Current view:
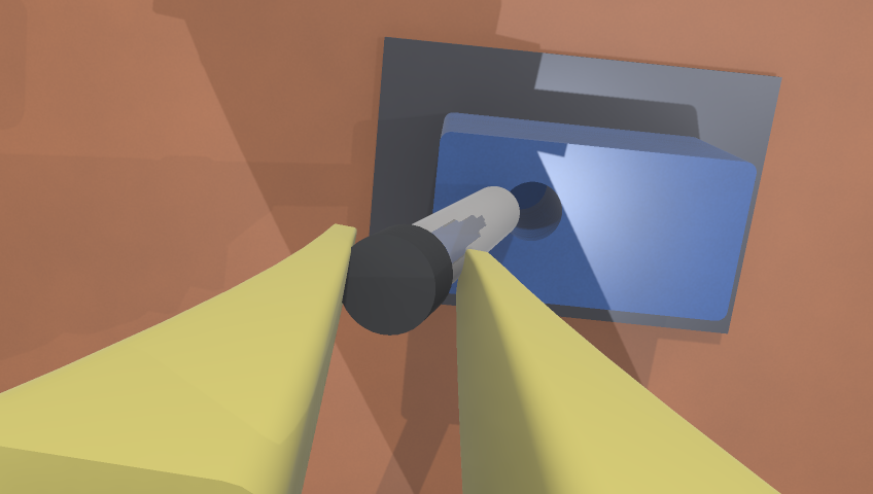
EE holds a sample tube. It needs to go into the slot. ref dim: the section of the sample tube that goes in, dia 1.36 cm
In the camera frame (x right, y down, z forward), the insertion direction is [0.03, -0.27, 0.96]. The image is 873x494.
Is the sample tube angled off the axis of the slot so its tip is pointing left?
no
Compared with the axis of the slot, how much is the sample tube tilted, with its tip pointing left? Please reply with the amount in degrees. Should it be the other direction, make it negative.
-14
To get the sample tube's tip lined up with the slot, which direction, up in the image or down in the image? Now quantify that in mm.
0.6 mm down
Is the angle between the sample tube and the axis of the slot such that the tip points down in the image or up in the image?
down
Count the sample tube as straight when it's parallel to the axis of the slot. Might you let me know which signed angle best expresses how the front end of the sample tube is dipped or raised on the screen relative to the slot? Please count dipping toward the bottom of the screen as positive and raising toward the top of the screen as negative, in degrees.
+5°
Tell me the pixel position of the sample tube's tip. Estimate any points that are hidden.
[494, 211]
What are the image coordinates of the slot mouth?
[531, 211]
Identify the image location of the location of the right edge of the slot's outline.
[562, 211]
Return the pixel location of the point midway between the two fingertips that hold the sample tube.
[407, 259]
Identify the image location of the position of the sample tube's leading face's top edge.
[495, 188]
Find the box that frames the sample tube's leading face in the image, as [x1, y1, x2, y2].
[472, 188, 517, 234]
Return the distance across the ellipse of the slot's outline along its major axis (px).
61
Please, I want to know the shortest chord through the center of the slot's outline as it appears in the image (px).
58
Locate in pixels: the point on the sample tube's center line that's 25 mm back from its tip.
[473, 225]
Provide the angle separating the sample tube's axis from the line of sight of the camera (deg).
14
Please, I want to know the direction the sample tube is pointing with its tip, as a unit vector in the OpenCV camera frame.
[0.27, -0.17, 0.95]
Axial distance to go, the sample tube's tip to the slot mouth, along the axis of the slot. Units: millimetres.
Unclear when looking along the axis: probably 0 to 12 mm. A side view would settle it.
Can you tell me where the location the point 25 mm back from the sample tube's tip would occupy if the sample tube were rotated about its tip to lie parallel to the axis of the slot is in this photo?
[499, 235]
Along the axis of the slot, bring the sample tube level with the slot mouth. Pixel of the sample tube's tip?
[494, 209]
